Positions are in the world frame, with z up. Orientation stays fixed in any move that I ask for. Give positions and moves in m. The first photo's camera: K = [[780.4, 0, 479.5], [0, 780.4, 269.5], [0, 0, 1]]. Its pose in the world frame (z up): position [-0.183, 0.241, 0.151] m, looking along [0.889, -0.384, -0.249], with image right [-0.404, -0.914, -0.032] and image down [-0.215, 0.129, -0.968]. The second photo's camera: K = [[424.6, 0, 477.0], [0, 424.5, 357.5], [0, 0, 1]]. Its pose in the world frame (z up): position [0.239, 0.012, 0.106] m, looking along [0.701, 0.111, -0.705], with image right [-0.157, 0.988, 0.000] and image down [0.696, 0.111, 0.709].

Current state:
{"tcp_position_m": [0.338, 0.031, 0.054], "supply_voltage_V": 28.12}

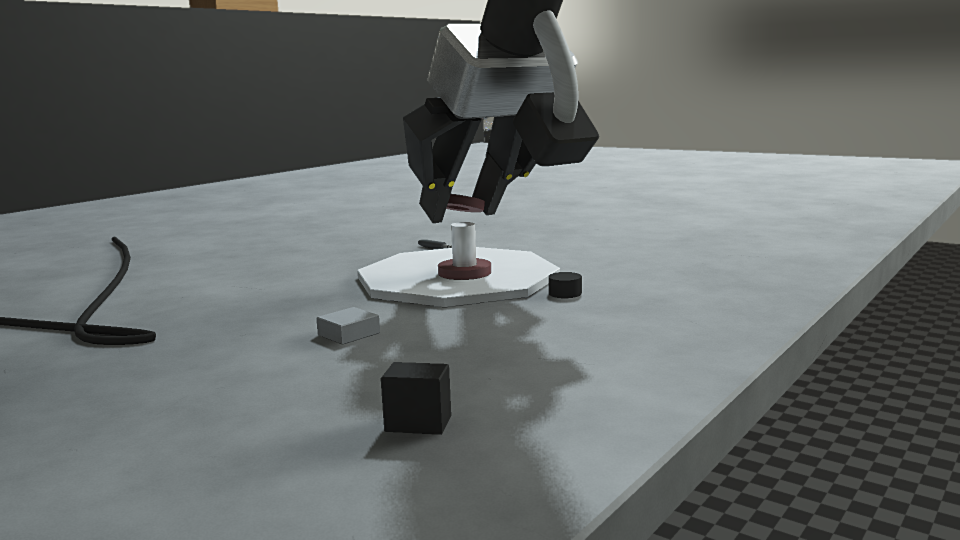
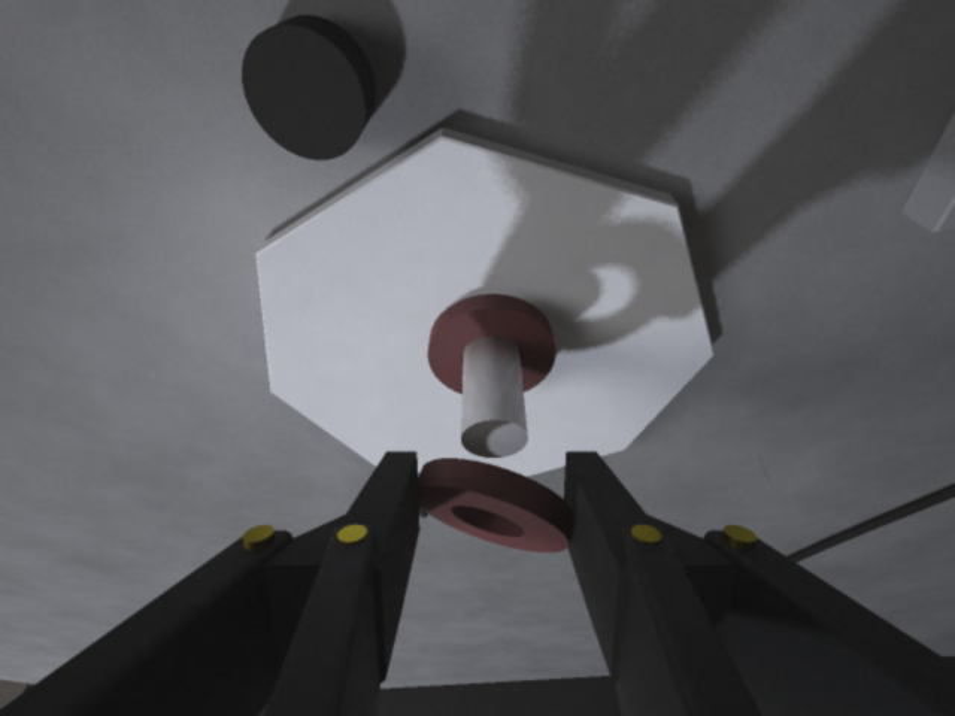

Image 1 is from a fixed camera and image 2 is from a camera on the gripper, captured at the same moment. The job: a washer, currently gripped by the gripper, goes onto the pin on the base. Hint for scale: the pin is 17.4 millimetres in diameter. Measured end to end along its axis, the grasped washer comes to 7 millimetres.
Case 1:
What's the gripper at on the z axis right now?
0.054 m

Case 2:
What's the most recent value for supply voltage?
28.12 V

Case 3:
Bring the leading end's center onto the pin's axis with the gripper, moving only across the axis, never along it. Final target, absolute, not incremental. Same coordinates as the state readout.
[0.331, 0.030, 0.054]
